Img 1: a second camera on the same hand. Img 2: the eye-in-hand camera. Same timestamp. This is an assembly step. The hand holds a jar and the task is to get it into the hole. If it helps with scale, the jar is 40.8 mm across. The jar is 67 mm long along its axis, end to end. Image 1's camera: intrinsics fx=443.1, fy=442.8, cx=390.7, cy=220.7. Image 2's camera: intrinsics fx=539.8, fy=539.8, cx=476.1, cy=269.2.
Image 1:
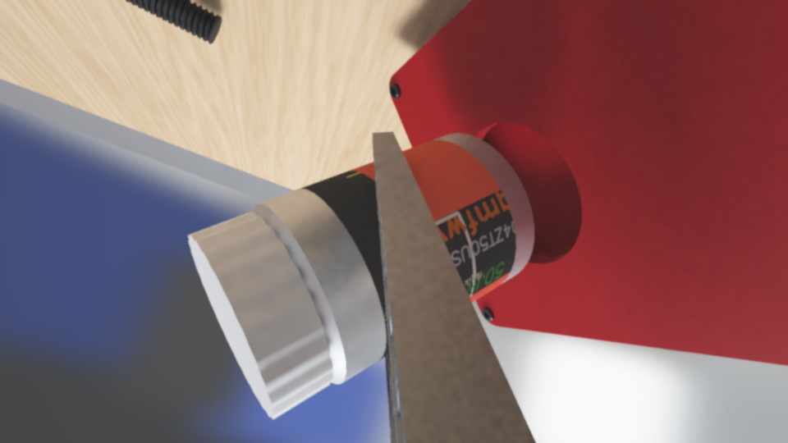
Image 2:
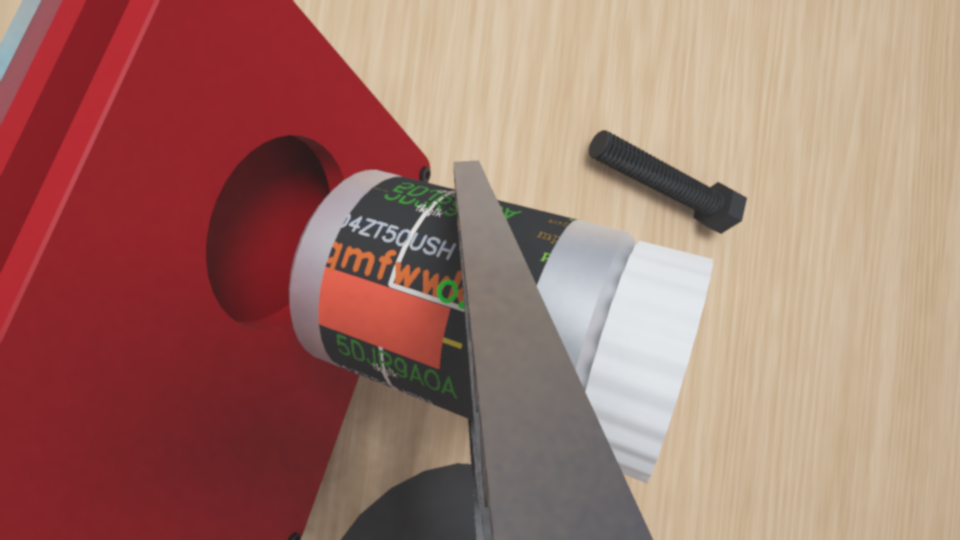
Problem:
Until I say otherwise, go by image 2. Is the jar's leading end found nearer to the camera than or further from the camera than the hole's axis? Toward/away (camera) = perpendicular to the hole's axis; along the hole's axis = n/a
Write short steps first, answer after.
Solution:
Image 2: leading end at (351, 263), hole at (288, 234)
Image 1: leading end at (476, 206), hole at (515, 195)
Let g be the gap along the axis, d the offset away from image 2's camera, and s the offset downward in image 2
s ≈ 2.3 mm
In image 2 it looks 13.6 mm out along the axis: 0.77 g + 0.64 d - 0.01 s = 13.6
In image 1 it looks -2.2 mm across the axis (down is positive): -1.0 d + 0.05 s = -2.2
Solving: g = 15.8 mm, d = 2.3 mm
So: Further

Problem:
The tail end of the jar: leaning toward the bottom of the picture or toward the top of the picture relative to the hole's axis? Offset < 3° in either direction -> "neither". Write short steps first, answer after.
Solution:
Leading end at (351, 263)
50 mm back along its center line: (579, 337)
If it were straight, that would be at (580, 331)
The difference has a component of 6.1 px toward the bottom of the picture
At about 5.57 px/mm, that's 6.1 / 5.57 = 1.1 mm
Its tail end leans asin(1.1 / 50) = 1° that way, so its leading end points toward the top of the picture
So: neither
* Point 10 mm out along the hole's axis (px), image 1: (490, 208)
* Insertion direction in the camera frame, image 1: [0.81, -0.38, 0.45]
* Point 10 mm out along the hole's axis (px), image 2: (325, 245)
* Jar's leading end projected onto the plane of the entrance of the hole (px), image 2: (292, 246)
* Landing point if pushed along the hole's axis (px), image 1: (516, 186)
